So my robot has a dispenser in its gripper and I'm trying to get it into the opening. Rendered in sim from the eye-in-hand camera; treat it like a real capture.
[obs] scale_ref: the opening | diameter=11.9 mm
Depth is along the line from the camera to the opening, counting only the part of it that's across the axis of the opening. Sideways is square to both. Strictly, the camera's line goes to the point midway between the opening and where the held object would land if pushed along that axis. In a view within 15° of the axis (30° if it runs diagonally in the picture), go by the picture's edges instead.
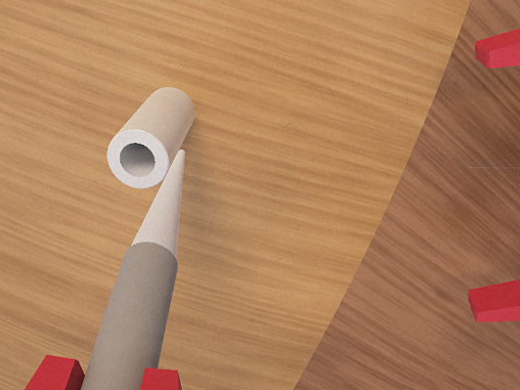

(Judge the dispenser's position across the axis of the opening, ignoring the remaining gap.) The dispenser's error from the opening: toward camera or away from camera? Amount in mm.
Toward camera, 13.4 mm.

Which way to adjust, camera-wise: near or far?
Far.

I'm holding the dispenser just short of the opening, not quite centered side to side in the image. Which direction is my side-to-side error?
Rightward.

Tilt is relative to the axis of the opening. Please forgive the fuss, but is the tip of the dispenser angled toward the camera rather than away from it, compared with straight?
Yes

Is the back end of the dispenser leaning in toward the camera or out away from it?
away
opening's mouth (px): (137, 160)
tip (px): (181, 152)
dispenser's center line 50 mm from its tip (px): (148, 270)
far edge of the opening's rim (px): (129, 174)
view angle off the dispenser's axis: 32.8°
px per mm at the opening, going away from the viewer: 2.7
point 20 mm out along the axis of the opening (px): (119, 187)
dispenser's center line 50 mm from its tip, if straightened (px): (139, 242)
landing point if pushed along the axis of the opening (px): (185, 144)
